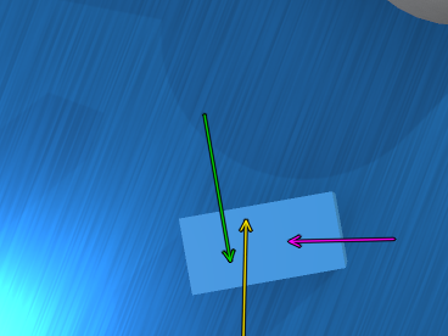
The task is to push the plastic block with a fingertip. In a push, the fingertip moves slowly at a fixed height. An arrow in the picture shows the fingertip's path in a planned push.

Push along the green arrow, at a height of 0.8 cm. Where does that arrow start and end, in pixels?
From (204, 114) to (230, 260)

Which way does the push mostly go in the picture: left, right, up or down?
down

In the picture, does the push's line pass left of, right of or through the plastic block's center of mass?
Left of it

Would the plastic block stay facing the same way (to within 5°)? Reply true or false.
false
